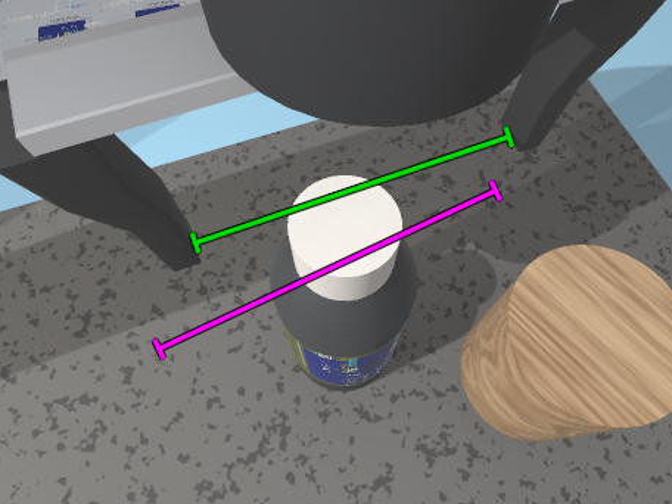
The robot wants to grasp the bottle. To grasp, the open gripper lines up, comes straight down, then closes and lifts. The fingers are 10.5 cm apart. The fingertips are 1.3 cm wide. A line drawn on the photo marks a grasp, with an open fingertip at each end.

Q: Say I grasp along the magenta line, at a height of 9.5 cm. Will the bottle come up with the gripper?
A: Yes
